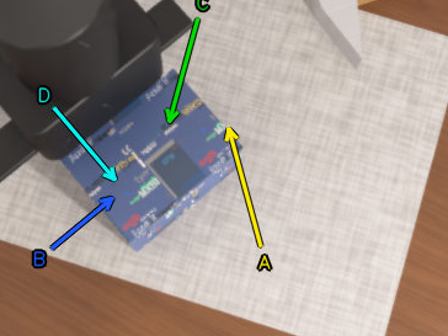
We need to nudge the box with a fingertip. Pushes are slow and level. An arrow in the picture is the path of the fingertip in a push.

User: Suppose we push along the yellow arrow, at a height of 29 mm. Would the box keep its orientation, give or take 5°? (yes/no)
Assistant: no
